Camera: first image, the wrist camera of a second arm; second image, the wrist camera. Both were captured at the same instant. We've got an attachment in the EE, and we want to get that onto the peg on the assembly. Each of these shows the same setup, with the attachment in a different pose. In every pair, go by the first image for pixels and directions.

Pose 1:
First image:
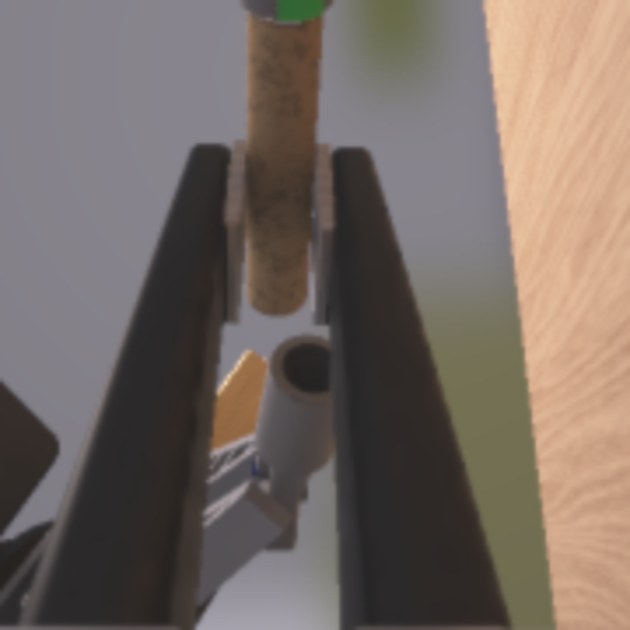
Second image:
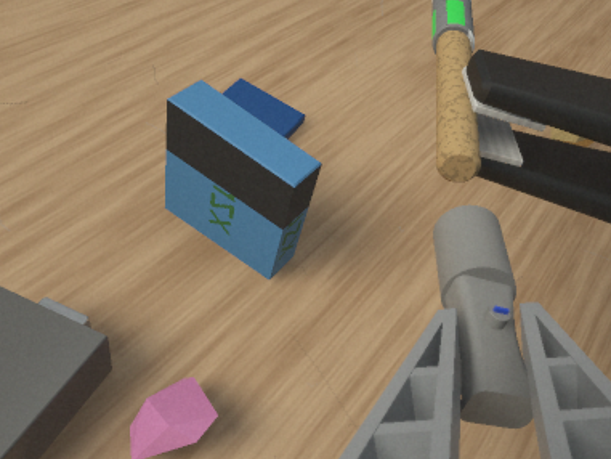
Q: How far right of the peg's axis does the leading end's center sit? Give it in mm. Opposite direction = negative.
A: 6.0
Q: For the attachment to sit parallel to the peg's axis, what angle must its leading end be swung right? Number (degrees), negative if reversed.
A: -7
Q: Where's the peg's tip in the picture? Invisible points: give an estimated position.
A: (277, 297)
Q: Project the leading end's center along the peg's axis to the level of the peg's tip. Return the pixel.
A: (315, 319)
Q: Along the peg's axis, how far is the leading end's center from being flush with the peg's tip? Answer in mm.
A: 12.0 mm

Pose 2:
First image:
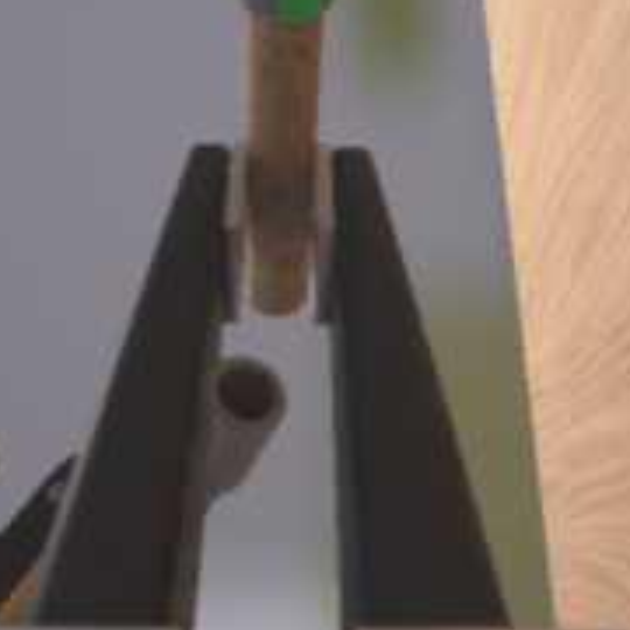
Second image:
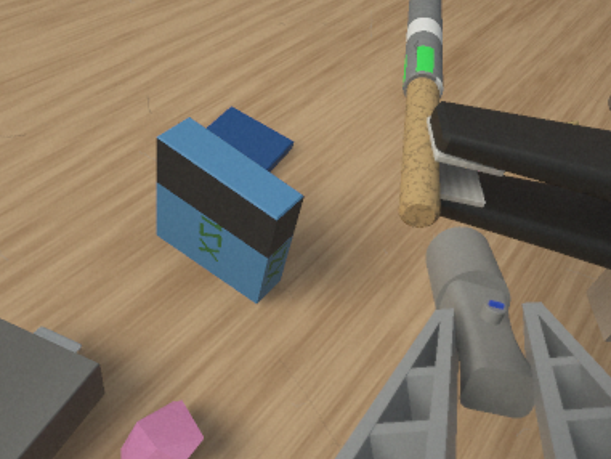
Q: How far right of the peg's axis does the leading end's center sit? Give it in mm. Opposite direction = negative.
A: -4.5
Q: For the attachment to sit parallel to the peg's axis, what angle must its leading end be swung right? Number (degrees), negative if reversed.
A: -19
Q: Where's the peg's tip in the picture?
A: (277, 297)
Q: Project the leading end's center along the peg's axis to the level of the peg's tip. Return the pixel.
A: (246, 336)
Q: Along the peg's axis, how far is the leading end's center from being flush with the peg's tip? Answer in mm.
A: 13.9 mm

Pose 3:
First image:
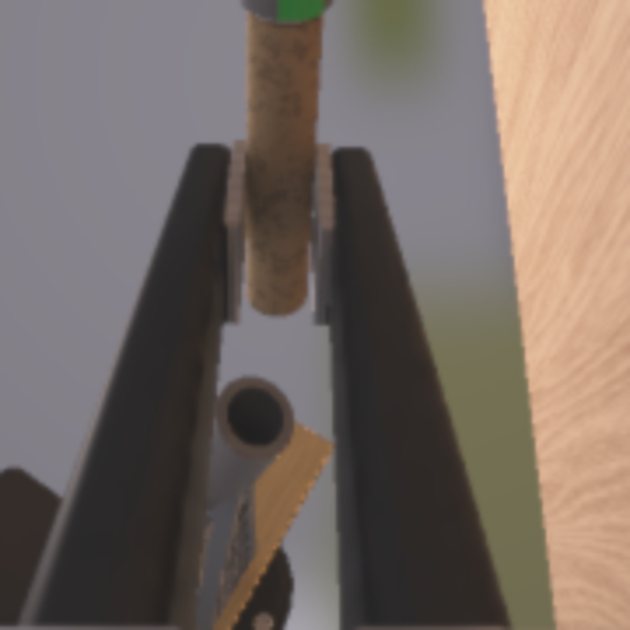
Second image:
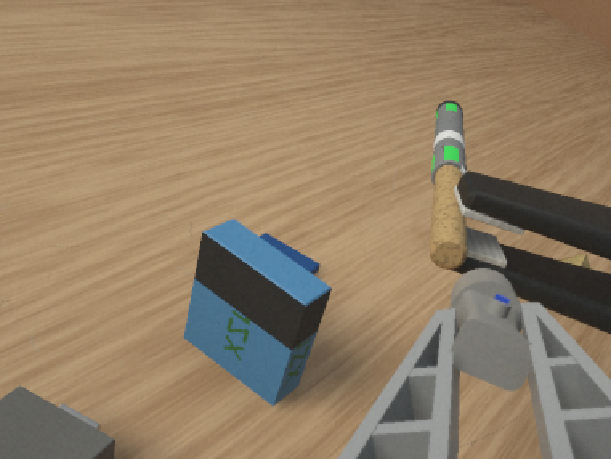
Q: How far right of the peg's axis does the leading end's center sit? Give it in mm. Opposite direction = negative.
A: -3.1
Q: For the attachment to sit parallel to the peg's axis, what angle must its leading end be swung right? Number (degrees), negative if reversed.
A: -19
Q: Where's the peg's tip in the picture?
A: (277, 297)
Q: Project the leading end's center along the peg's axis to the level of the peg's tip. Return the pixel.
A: (256, 333)
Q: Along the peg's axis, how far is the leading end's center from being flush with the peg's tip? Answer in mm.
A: 21.0 mm
